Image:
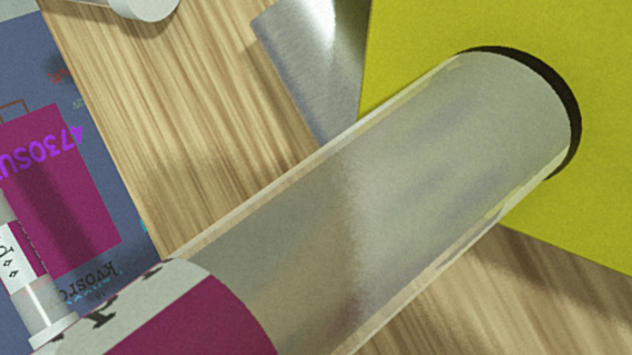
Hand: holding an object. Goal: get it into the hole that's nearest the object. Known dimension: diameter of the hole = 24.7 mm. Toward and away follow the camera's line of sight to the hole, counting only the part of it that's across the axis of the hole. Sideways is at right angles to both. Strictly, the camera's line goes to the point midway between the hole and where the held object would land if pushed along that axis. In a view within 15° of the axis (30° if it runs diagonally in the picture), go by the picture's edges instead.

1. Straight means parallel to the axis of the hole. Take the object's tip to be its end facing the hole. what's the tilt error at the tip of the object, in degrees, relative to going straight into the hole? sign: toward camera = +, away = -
+9°
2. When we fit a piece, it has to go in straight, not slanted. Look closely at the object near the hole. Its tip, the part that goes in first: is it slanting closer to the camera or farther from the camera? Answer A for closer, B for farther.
A
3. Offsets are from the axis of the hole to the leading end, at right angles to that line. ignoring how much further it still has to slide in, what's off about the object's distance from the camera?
it's too close
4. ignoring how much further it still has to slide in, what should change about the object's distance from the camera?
make it farther
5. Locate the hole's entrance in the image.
(497, 116)
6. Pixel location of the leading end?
(495, 115)
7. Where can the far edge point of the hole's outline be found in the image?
(444, 153)
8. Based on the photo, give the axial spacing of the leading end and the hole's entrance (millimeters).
3 mm
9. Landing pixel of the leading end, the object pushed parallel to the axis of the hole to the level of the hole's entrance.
(503, 109)
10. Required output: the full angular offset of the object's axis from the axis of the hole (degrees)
9 degrees
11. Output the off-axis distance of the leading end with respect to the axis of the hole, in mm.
2 mm
